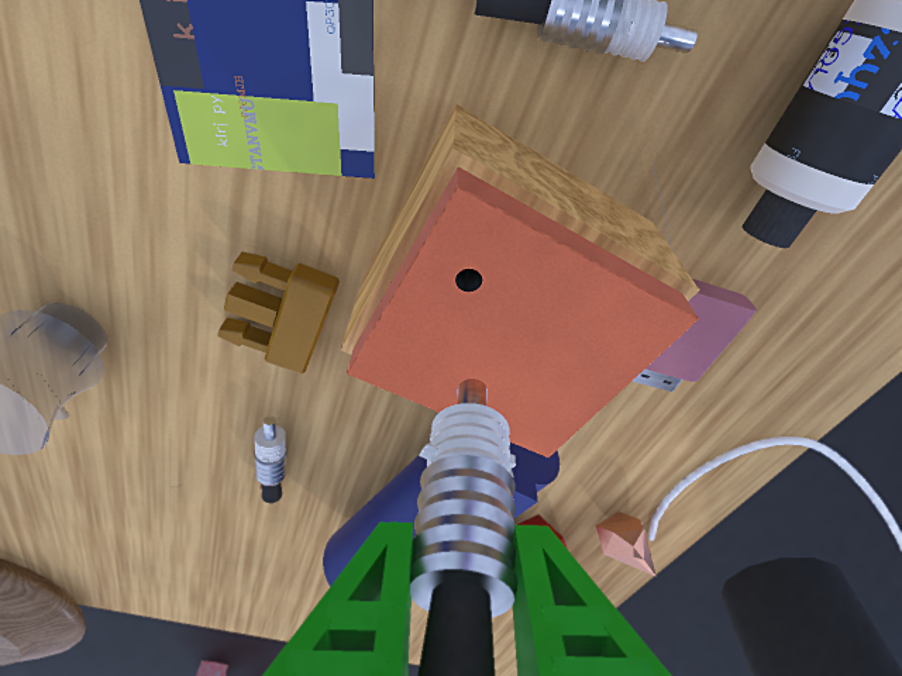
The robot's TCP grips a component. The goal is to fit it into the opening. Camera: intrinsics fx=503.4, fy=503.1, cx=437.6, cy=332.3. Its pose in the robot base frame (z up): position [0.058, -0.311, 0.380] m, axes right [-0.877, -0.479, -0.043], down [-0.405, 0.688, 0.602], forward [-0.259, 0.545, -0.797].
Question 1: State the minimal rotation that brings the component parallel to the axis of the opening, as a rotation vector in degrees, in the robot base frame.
[2, -2, 0]
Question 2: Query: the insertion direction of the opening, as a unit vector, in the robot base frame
[0.00, 0.00, -1.00]
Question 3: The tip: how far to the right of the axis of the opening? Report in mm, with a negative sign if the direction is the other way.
0.4
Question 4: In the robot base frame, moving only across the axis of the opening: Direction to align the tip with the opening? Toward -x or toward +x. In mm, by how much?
+x, 2.0 mm
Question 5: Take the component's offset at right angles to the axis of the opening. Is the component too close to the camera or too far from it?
Too far
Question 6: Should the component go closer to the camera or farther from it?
Closer
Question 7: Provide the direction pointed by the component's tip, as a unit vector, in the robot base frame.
[-0.04, -0.03, -1.00]
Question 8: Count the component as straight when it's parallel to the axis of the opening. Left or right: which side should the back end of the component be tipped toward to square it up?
Right
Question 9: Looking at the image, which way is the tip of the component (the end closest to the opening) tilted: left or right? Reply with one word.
right
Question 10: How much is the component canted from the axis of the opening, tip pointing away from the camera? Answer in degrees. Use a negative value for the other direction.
0
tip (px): (472, 389)
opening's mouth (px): (468, 280)
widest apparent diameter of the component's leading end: 30 px
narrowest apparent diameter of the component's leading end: 22 px
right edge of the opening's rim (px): (482, 280)
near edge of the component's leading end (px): (472, 378)
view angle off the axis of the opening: 31°
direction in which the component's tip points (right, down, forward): [0.09, -0.60, 0.79]
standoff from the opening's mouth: 29.2 mm
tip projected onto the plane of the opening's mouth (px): (470, 293)
